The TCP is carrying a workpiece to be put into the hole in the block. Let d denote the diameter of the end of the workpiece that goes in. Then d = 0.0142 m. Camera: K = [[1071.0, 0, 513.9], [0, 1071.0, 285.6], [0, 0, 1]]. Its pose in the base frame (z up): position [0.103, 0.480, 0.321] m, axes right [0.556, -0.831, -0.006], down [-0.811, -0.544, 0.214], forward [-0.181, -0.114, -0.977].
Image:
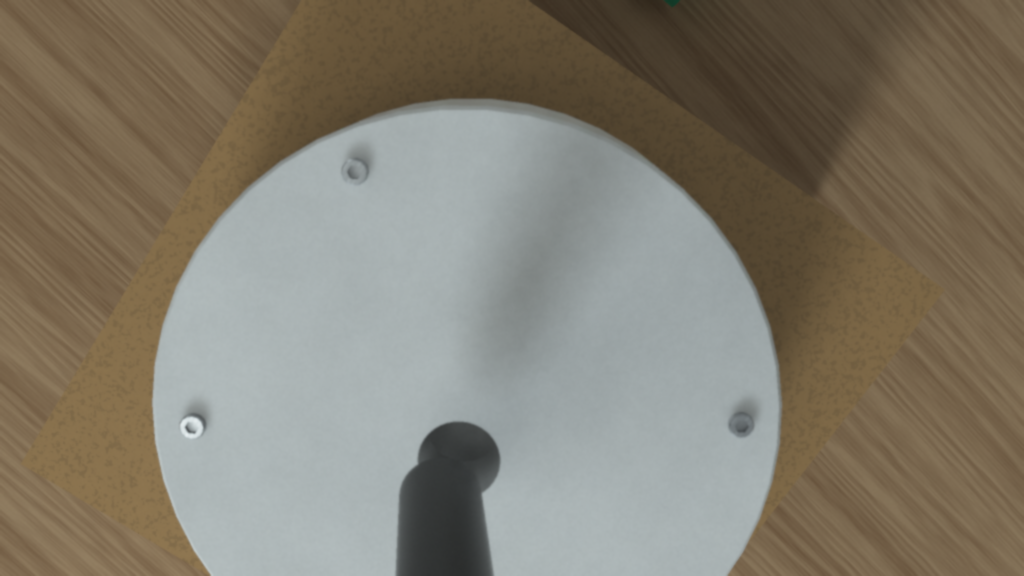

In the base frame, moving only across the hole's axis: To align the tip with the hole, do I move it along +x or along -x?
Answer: +x
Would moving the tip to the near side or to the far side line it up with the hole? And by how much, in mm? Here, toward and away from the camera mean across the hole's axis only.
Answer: 2 mm to the near side
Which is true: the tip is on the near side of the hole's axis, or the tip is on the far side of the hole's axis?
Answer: far side
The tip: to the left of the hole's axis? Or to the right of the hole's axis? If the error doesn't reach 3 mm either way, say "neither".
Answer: neither
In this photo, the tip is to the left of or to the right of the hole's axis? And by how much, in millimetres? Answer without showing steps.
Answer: 2 mm left
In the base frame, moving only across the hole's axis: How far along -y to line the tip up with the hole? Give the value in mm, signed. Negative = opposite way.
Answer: 1
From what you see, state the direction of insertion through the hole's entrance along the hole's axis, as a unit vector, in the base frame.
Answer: [0.00, 0.00, -1.00]
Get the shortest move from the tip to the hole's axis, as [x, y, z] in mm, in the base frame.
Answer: [2.6, -1.5, 0.0]
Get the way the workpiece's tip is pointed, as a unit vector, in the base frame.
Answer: [-0.06, 0.07, -1.00]
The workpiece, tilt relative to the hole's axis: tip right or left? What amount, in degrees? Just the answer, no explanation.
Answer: 5° left
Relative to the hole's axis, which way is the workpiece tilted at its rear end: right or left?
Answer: right
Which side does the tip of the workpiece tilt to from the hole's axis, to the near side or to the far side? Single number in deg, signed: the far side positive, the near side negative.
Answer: 1
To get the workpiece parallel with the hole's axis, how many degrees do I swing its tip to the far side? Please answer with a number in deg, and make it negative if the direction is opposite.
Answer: -1
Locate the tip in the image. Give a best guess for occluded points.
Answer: (440, 491)
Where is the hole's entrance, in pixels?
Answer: (458, 460)
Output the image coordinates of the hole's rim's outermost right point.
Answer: (499, 467)
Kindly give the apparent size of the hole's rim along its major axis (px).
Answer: 83
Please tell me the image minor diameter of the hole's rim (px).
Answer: 77
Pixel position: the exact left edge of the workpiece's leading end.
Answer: (411, 488)
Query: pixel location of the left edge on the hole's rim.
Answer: (418, 454)
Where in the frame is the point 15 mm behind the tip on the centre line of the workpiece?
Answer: (442, 528)
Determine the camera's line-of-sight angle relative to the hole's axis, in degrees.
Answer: 22
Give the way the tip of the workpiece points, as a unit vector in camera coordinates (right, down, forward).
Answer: [-0.09, -0.20, 0.97]
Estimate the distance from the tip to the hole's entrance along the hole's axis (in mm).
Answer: 11
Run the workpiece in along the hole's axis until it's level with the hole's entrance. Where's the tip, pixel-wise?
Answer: (444, 467)
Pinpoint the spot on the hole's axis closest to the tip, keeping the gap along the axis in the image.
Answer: (455, 484)
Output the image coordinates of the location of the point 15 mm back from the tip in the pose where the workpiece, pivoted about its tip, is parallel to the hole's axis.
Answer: (433, 529)
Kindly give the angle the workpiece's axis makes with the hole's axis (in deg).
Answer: 5
